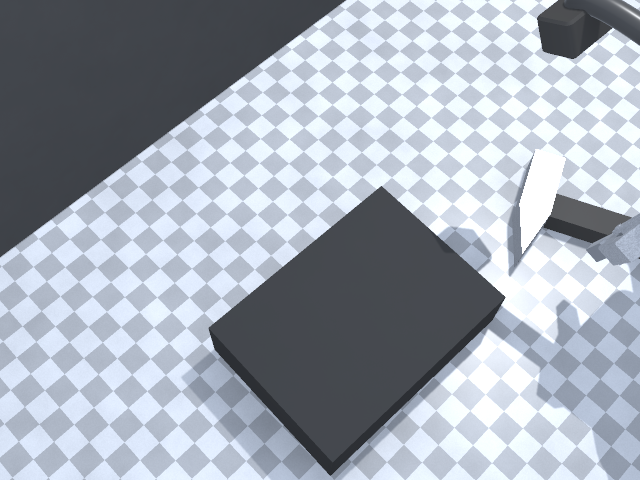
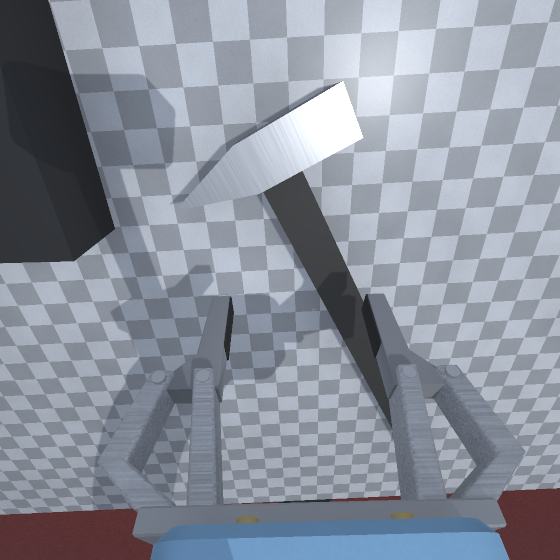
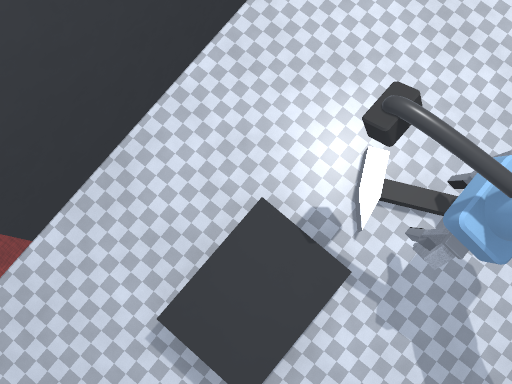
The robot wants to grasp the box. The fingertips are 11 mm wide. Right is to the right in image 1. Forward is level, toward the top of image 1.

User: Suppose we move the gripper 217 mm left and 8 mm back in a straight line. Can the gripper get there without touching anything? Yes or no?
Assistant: Yes
